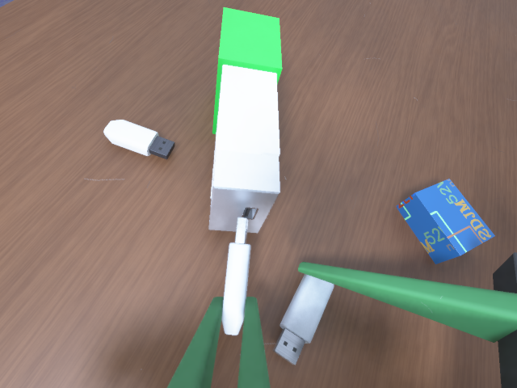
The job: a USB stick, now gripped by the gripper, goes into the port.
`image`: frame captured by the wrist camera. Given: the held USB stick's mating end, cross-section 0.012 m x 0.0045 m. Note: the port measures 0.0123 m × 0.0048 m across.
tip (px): (243, 218)
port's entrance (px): (249, 213)
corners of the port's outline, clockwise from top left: (246, 208), (256, 208), (252, 218), (243, 218)
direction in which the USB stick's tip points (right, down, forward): [0.09, -0.98, 0.19]
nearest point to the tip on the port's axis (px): (249, 219)
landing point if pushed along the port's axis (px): (243, 213)
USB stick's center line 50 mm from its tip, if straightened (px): (239, 333)

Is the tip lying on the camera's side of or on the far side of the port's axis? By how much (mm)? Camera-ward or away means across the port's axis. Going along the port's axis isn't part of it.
camera's side, 0.4 mm

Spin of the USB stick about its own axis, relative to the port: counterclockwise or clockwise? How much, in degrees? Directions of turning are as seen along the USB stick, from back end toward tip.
counterclockwise, 11 degrees

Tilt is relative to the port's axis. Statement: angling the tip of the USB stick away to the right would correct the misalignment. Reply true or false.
false

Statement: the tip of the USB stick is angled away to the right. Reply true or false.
true

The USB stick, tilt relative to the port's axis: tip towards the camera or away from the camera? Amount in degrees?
towards, 17 degrees
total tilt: 18 degrees
